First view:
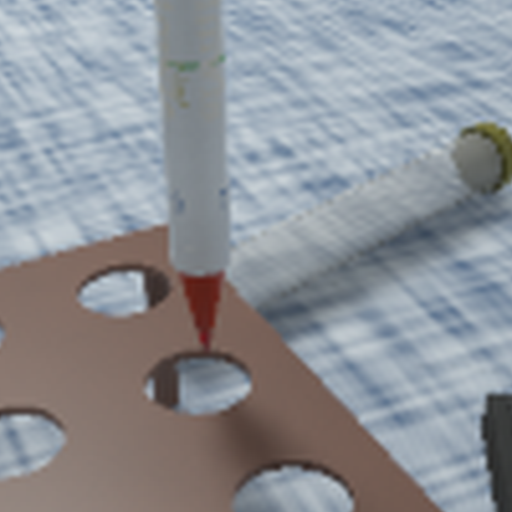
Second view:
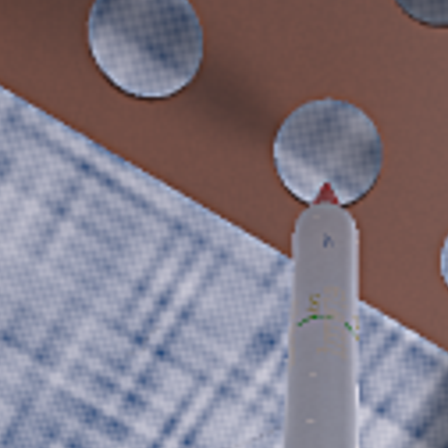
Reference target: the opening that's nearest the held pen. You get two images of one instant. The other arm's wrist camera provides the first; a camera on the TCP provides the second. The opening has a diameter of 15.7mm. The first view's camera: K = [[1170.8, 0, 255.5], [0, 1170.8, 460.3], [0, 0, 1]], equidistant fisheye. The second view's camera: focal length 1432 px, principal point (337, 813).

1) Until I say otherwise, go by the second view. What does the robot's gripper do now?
It's lined up and straight, so slide it straight in.
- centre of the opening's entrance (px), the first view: (198, 380)
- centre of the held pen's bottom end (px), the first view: (206, 349)
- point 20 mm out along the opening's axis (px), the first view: (191, 263)
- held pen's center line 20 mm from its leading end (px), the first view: (199, 229)
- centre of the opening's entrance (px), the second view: (328, 156)
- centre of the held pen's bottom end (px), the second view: (326, 185)
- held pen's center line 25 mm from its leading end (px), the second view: (324, 268)
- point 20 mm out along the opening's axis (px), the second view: (326, 220)
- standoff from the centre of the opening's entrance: 4.3 mm
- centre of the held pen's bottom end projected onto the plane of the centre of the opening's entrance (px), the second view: (327, 172)
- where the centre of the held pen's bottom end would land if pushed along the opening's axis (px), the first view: (207, 373)

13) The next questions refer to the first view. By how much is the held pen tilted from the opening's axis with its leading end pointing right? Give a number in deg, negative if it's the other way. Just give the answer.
0.0
